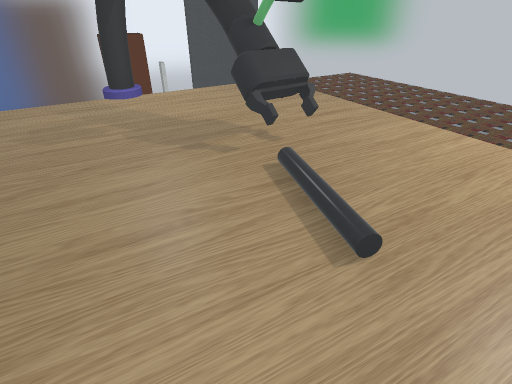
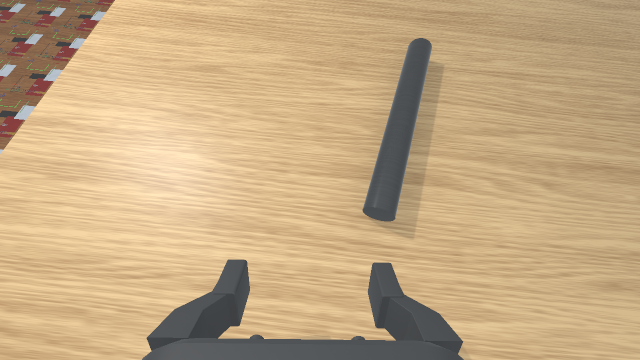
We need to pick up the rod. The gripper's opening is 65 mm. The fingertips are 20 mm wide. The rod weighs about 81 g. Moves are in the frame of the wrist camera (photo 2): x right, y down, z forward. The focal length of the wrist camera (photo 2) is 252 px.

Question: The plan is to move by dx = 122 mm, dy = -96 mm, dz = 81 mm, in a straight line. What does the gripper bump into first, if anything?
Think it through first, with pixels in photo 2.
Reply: Path of the gripper's tip: [309, 276] to [456, 128]
Height above the table: 46 mm to 19 mm
After 118 mm, a finger hits the rod at [377, 175].
Answer: The rod

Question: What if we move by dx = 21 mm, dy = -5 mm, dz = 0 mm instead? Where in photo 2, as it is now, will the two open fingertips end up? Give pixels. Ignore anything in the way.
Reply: [288, 266] and [408, 269]

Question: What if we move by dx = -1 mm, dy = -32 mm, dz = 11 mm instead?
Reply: [253, 213] and [364, 216]

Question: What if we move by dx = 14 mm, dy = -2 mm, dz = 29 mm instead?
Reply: [283, 255] and [382, 257]

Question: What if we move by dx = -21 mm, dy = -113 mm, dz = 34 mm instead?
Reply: [232, 88] and [329, 92]
